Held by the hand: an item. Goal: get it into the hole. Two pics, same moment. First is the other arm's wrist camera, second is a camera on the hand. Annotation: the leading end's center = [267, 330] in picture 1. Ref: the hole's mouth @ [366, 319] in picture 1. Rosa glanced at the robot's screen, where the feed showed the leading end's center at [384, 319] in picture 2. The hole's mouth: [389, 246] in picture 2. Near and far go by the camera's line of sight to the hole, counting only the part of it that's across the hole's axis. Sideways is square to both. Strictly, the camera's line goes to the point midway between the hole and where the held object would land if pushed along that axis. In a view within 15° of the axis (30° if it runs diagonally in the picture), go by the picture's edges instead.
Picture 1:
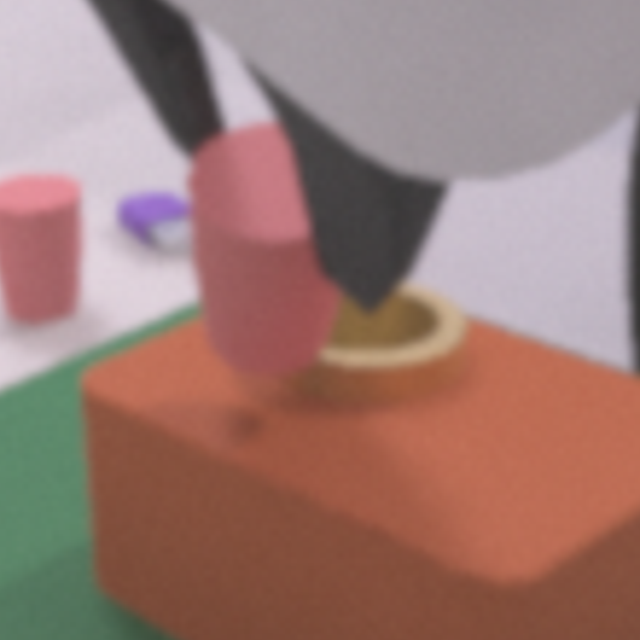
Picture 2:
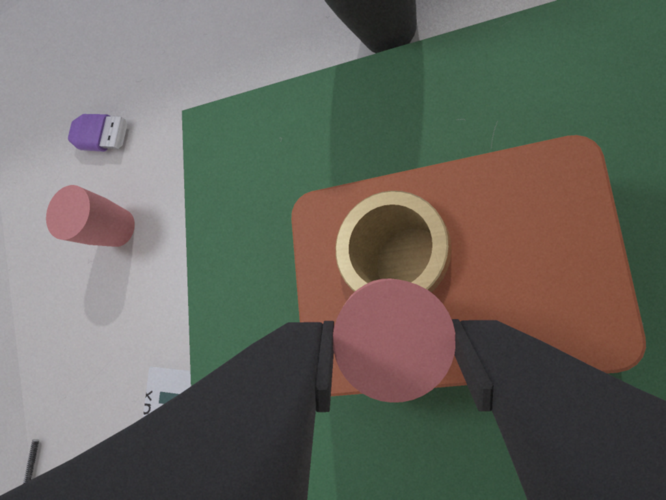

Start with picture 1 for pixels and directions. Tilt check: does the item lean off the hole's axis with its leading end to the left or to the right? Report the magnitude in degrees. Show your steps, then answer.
Leading end at [267, 330]
20 mm back along its center line: [272, 225]
If it were straight, that would be at [265, 195]
The difference has a component of 7.8 px to the right
At about 7.66 px/mm, that's 7.8 / 7.66 = 1.0 mm
Its rear end leans asin(1.0 / 20) = 3° that way, so its leading end points to the left
=> left, 3°
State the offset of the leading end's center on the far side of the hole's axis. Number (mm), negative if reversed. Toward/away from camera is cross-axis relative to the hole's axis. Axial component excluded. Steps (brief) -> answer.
Picture 1: leading end at [267, 330], hole at [366, 319]
Picture 2: leading end at [384, 319], hole at [389, 246]
Let g be the gap along the axis, d the offset away from picture 1's camera, and s the offset to the right in picture 1
s ≈ -13.9 mm
In picture 1 it looks -1.6 mm out along the axis: 0.9 g + 0.44 d + 0.01 s = -1.6
In picture 2 it looks -9.7 mm out along the axis: 0.3 g + 0.95 d - 0.02 s = -9.7
Solving: g = 4.2 mm, d = -11.8 mm
=> -11.8
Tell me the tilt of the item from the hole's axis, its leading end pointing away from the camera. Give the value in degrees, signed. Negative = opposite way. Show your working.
If it were straight, the item would be seen about 64° from end-on
It's seen about 43° from end-on
Its rear end leans 64 - 43 = 21° nearer to the camera, so its leading end points further from the camera
=> 21
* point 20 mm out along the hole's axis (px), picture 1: [369, 189]
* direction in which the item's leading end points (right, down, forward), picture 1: [0.07, 0.61, 0.79]
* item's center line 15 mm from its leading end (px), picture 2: [388, 329]
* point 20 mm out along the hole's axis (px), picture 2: [366, 228]
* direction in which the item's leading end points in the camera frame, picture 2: [0.04, -0.01, 1.00]
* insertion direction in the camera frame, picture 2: [0.34, 0.18, 0.92]
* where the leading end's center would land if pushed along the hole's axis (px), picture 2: [388, 320]
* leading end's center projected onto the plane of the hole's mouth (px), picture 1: [267, 357]
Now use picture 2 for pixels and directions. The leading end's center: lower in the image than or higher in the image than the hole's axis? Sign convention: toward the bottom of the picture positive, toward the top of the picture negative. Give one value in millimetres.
16.2
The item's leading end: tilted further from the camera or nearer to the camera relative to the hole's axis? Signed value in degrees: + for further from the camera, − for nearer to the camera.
21
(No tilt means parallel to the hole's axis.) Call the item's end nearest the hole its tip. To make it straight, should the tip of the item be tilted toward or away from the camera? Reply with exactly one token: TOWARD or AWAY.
TOWARD
